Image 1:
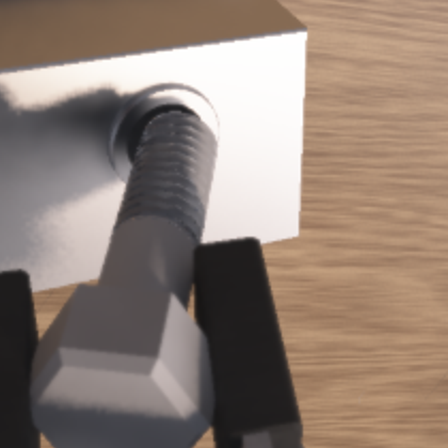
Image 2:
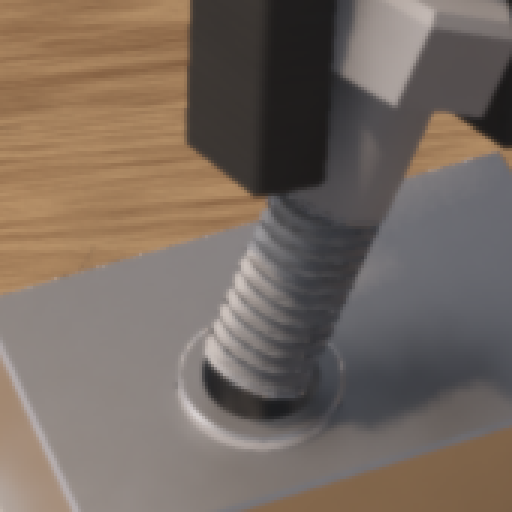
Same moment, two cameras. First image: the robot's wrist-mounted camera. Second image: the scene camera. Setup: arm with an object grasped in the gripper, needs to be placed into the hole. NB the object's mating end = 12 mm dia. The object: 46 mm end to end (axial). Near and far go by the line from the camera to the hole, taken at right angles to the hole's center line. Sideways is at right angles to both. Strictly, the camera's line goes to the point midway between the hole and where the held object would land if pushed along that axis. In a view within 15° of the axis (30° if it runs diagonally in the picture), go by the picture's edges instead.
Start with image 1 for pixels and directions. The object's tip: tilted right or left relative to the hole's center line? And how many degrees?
right, 29.4°
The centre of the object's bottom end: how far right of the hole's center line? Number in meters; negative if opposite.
0.0016
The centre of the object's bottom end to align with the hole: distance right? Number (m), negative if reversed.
-0.0016
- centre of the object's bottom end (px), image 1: (180, 142)
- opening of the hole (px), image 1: (166, 141)
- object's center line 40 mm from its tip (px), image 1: (122, 377)
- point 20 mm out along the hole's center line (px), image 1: (212, 214)
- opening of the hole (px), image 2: (261, 374)
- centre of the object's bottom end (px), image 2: (255, 368)
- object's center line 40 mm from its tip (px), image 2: (405, 30)
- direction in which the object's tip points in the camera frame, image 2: [-0.35, 0.82, 0.45]
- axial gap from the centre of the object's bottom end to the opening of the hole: 0.0028 m
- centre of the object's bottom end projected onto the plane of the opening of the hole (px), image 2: (254, 385)
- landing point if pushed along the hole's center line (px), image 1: (174, 133)
